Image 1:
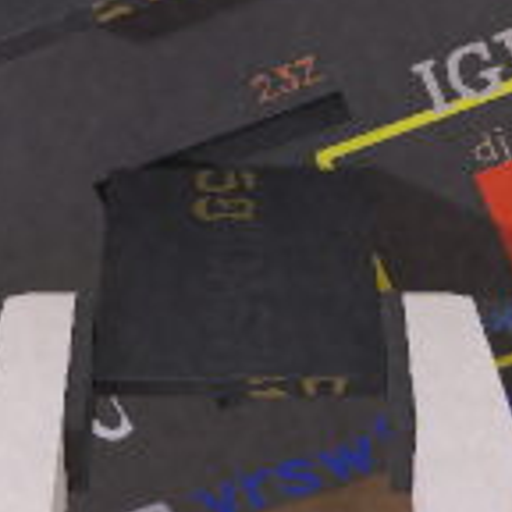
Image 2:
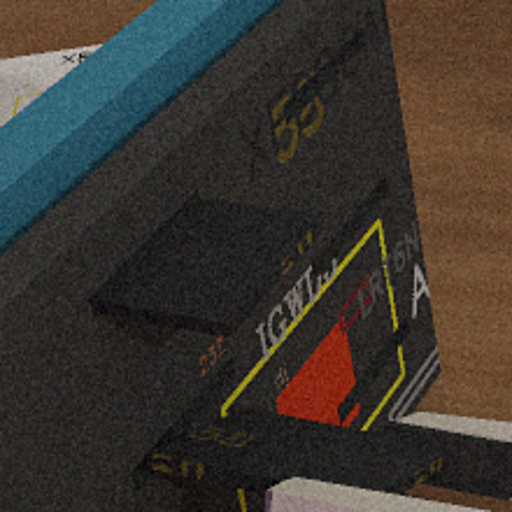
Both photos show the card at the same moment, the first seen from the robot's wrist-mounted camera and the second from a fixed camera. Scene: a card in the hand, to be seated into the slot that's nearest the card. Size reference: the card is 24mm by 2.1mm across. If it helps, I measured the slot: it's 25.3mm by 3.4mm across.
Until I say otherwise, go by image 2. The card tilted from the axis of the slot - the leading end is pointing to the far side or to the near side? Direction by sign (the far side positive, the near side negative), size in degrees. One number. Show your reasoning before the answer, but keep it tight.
If it were straight, the card would be seen about 60° from end-on
It's seen about 60° from end-on
Its rear end leans 60 - 60 = 0°
So: 0
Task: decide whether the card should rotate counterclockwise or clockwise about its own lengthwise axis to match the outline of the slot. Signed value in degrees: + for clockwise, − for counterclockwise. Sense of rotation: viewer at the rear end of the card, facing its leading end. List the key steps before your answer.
Across its leading end, its midline runs from (197,443) to (198,428)
Matched to the slot, that would run from (199,442) to (196,429)
So it's rolled about 24° clockwise
So: -24
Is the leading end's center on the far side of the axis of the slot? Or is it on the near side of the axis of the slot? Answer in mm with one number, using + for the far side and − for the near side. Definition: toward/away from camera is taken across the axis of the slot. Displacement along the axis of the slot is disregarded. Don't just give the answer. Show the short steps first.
Image 2: leading end at (198,436), slot at (185,422)
Image 1: leading end at (237,177), slot at (221,151)
Let g be the gap along the axis, d the offset away from image 2's camera, and s the offset downward in image 2
s ≈ 1.4 mm
In image 2 it looks 2.0 mm out along the axis: 0.86 g + 0.51 d = 2.0
In image 1 it looks 1.5 mm across the axis (right is positive): 0.94 d - 0.34 s = 1.5
Solving: g = 1.1 mm, d = 2.1 mm
So: +2.1
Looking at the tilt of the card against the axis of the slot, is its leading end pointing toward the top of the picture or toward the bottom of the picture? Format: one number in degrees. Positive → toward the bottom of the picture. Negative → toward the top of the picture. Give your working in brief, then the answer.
Leading end at (198,436)
30 mm back along its center line: (398,478)
If it were straight, that would be at (398,478)
The difference has a component of 0.0 px toward the bottom of the picture
At about 8.2 px/mm, that's 0.0 / 8.2 = 0.0 mm
Its rear end leans asin(0.0 / 30) = 0° that way
So: 0
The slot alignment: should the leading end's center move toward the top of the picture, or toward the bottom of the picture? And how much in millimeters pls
1.4 mm up
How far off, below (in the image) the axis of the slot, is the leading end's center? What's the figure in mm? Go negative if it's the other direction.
+1.4
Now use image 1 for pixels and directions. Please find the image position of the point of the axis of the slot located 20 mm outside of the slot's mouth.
(221,274)
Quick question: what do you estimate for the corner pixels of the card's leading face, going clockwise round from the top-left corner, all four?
(108,168), (366,167), (365,186), (109,187)
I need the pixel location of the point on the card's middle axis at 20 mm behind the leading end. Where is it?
(238,301)
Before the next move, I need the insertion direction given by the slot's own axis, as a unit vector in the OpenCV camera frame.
[-0.01, -0.60, 0.80]
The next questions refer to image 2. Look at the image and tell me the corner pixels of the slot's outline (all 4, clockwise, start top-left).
(231,355), (235,375), (135,493), (130,472)
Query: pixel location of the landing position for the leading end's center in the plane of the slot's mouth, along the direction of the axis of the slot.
(190,434)
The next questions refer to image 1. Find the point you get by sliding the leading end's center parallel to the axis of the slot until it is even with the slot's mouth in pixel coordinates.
(237,170)
